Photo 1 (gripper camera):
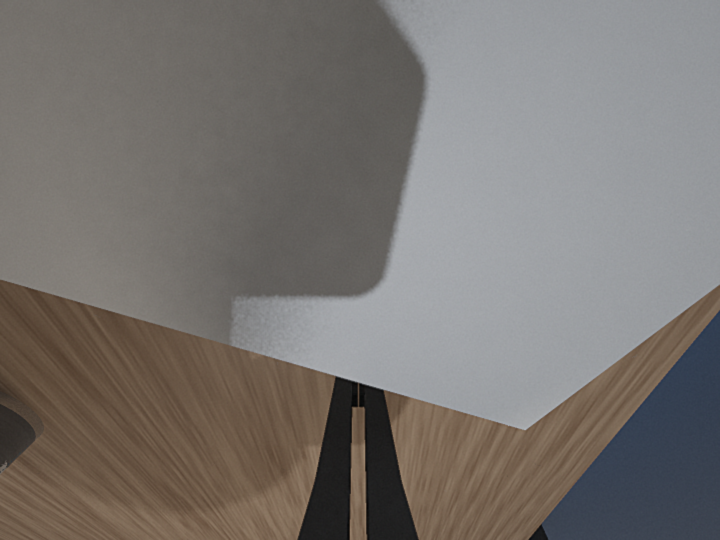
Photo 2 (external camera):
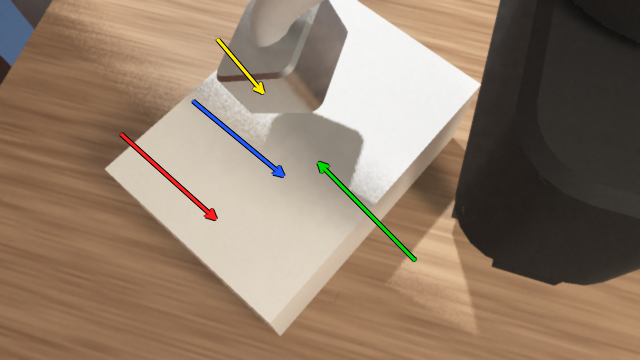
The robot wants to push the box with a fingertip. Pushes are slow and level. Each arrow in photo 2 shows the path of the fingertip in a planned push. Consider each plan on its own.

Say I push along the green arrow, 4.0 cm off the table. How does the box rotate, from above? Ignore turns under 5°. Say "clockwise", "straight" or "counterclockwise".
straight

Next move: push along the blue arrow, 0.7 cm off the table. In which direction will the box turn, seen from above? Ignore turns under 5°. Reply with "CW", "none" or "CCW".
CCW

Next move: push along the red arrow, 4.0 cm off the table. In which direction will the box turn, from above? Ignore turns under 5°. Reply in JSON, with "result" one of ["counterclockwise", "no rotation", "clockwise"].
{"result": "counterclockwise"}
